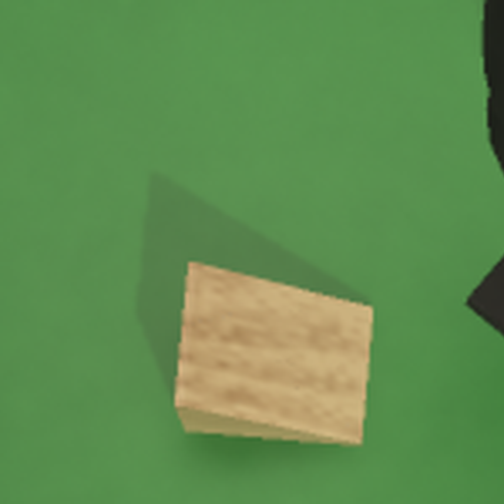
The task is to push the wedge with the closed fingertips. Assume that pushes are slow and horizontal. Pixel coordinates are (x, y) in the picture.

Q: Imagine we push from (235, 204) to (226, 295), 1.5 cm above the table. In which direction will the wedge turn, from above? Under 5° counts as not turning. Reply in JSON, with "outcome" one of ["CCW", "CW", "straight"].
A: {"outcome": "CCW"}
